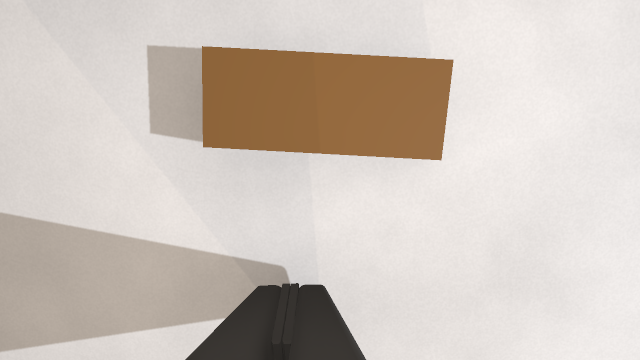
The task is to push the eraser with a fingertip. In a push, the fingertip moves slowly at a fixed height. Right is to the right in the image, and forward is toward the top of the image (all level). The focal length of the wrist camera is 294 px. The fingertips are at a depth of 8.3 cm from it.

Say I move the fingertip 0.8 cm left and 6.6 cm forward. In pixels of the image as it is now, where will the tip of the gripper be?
(256, 58)

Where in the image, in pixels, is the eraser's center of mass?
(324, 107)

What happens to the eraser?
It slides, and turns clockwise by about 45° (seen from above).

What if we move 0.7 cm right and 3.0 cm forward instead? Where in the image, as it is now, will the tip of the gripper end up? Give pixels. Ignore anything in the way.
(317, 199)

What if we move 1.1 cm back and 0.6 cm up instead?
(290, 354)

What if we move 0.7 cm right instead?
(317, 302)

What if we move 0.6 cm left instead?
(269, 302)
